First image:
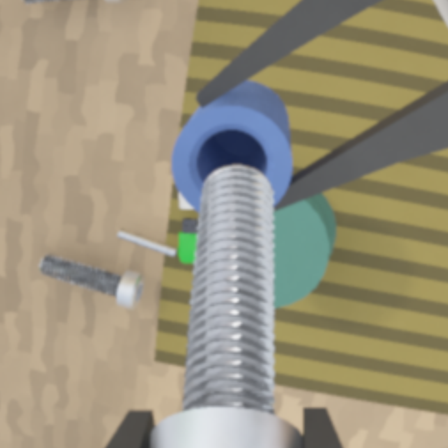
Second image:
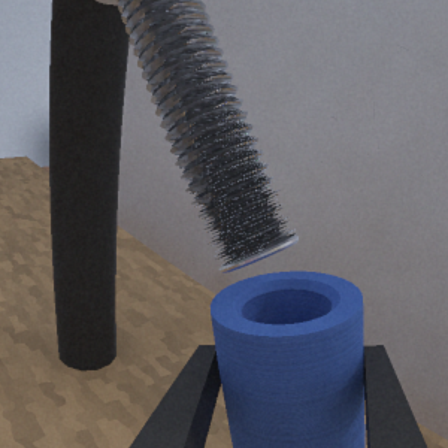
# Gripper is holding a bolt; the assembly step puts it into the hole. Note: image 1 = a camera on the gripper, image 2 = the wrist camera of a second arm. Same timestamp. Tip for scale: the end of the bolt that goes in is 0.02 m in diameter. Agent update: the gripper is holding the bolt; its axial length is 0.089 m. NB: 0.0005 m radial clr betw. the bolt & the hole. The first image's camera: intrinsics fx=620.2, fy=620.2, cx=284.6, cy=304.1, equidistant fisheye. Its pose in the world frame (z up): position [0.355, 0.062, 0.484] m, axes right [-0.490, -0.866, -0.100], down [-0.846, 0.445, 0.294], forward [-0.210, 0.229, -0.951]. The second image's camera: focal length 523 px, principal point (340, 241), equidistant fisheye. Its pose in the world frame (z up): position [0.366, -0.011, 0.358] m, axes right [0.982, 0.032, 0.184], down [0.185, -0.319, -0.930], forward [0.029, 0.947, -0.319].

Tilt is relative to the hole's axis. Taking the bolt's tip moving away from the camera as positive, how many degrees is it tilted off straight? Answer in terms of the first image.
-23.2°

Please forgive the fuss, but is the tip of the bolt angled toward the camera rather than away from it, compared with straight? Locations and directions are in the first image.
Yes

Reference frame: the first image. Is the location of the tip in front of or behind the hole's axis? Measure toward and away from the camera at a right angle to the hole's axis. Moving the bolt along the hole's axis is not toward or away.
behind

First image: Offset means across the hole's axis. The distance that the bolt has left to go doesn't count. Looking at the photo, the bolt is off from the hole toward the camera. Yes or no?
No

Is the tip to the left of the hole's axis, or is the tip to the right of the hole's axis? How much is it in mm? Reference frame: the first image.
3 mm right
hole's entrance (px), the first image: (231, 165)
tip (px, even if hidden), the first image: (237, 191)
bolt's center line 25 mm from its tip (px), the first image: (234, 257)
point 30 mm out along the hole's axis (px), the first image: (222, 197)
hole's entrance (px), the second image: (286, 299)
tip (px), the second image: (260, 257)
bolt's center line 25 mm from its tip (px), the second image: (218, 154)
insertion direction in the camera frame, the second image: [0.03, 0.95, 0.32]
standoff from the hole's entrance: 10 mm
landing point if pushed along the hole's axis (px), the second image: (264, 299)
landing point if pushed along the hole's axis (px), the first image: (239, 180)

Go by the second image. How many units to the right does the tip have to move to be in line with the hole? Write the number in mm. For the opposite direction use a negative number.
+5

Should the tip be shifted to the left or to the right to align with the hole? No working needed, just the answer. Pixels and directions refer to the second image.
right
